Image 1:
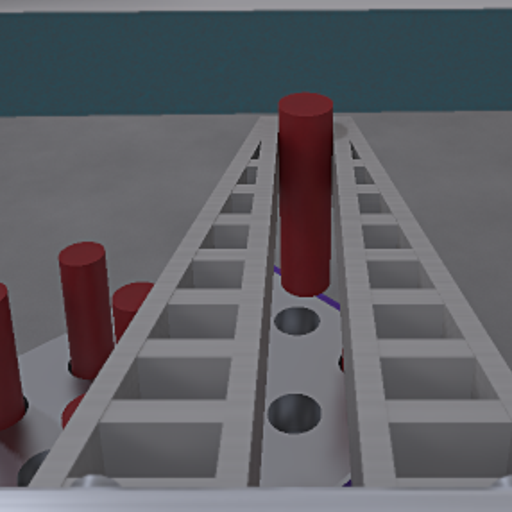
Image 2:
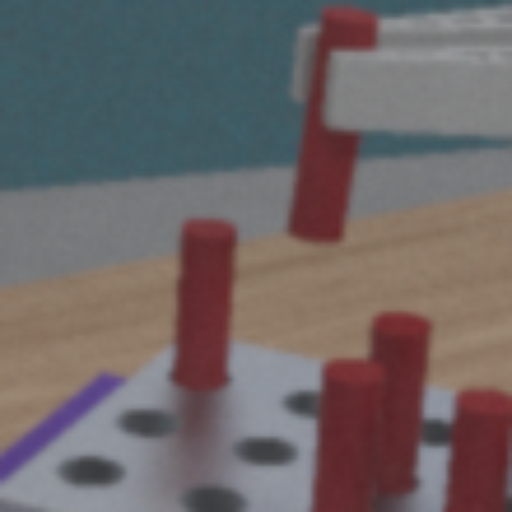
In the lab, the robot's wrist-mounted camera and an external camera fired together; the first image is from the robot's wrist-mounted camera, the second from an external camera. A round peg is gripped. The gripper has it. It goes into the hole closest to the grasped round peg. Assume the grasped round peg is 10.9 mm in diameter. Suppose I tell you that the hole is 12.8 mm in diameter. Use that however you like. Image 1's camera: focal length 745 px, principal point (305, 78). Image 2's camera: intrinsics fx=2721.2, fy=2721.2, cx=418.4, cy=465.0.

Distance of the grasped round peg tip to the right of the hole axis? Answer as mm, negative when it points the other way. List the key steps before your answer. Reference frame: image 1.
Lower end at (305, 280), hole at (294, 413)
Gap along the axis ≈ 34.9 mm
Pushed straight in, it lands at (305, 408)
Its miss has a component of 11.1 px to the right
Scale that way ≈ 4.27 px/mm
Offset = 11.1 / 4.27 = 2.6 mm
Answer: 2.6

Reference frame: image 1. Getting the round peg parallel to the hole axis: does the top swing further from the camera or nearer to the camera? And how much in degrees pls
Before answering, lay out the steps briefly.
Lower end at (305, 280)
30 mm back along its center line: (305, 162)
If it were straight, that would be at (305, 156)
The difference has a component of 5.4 px nearer to the camera
At about 2.04 px/mm, that's 5.4 / 2.04 = 2.6 mm
Its top leans asin(2.6 / 30) = 5° that way, so its lower end points further from the camera
Answer: further, 5°

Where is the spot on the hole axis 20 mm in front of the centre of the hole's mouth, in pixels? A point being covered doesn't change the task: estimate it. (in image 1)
(294, 341)

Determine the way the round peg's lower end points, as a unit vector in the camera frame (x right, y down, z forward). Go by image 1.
[0.00, 0.92, 0.40]

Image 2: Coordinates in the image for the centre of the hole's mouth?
(314, 404)

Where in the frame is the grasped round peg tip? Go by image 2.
(315, 234)

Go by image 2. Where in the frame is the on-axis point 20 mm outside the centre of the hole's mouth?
(321, 310)

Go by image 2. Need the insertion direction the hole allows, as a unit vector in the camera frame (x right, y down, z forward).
[-0.09, 0.90, 0.43]

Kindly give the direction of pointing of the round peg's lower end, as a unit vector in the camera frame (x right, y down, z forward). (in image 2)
[-0.17, 0.90, 0.39]

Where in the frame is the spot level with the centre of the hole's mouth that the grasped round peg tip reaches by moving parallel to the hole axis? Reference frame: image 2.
(302, 400)

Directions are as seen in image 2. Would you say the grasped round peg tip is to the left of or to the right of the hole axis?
left

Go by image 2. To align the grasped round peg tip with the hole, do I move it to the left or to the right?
right
